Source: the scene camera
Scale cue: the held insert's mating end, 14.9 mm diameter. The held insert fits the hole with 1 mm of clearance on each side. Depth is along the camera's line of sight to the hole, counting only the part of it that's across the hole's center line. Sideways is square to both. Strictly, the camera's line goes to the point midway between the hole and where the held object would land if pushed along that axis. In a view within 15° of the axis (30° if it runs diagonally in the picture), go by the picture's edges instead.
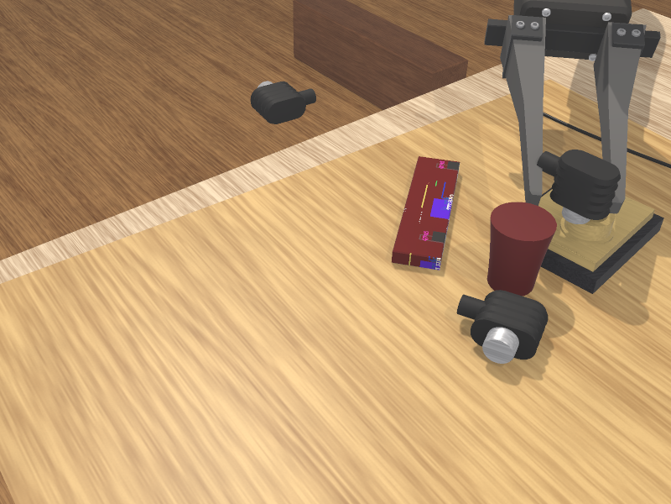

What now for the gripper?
Tilt the held insert's back end 3 degrees further from the camera, pivoting on its tip. Shift the held insert 7 mm to the right and 9 mm further from the camera. Then guide it straight in.

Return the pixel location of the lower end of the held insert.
(576, 215)

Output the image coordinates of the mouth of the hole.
(591, 212)

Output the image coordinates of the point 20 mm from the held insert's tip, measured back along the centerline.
(584, 184)

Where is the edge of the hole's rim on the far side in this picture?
(593, 204)

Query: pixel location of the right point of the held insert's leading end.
(589, 219)

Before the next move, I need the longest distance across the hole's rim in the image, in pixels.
33

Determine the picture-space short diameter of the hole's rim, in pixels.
18

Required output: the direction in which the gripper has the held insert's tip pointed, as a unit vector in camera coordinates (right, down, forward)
[-0.01, 0.75, 0.67]

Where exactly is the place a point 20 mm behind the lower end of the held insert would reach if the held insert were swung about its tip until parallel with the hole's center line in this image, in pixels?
(584, 183)
